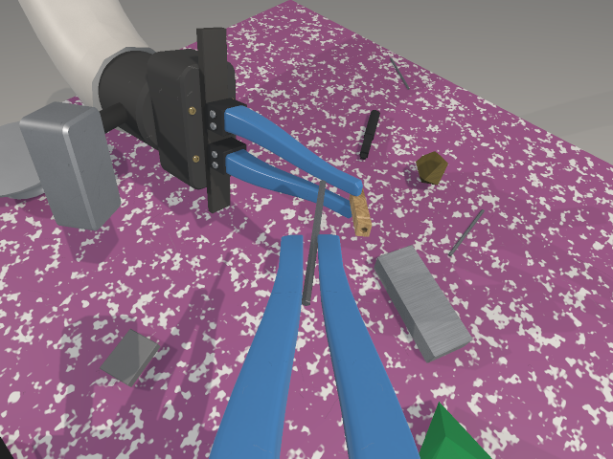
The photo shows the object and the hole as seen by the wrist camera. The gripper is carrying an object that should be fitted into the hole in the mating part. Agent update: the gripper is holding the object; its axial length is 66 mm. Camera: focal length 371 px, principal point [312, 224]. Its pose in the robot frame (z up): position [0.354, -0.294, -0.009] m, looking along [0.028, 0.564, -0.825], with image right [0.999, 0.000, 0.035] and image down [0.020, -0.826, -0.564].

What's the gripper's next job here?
Swing the object's rear end 7° right and 4° toward the camera, pivoting on its tip. Roll it 4° clockwise, as seen from its rear end. Shift the object 15.4 mm right and 30.2 mm away from the camera. Then slide it straight in.
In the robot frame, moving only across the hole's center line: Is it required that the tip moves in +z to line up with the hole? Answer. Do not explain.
No
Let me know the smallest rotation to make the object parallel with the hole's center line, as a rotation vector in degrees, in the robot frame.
[-6, 2, 6]
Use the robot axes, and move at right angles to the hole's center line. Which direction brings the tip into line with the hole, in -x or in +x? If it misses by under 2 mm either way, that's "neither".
+x
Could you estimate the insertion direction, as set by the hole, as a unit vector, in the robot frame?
[0.00, 0.94, -0.34]
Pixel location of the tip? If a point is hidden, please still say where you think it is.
[322, 182]
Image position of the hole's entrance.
[363, 230]
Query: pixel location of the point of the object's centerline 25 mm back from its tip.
[317, 218]
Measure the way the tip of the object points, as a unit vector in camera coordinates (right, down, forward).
[0.10, -0.66, 0.75]
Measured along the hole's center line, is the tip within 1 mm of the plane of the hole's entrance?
Yes
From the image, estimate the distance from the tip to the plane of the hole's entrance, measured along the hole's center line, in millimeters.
0.3 mm
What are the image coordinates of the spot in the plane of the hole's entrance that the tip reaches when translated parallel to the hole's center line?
[322, 182]
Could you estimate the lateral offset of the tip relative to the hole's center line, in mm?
33.9 mm
